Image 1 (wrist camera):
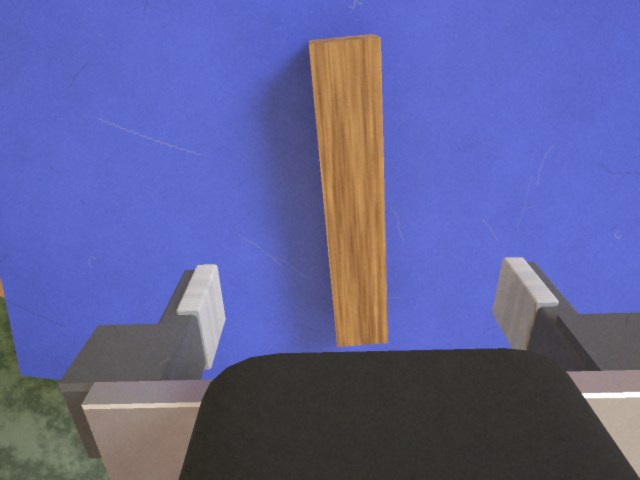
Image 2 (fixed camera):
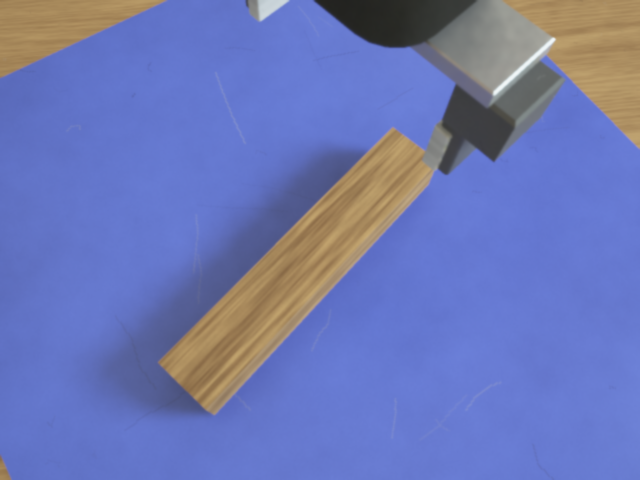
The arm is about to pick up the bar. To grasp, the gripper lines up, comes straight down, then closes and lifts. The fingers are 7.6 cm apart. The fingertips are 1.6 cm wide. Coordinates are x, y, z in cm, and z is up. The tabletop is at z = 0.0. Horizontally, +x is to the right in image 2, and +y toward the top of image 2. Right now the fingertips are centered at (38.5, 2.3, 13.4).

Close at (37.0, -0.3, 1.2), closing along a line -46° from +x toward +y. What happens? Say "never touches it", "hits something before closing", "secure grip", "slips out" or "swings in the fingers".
secure grip
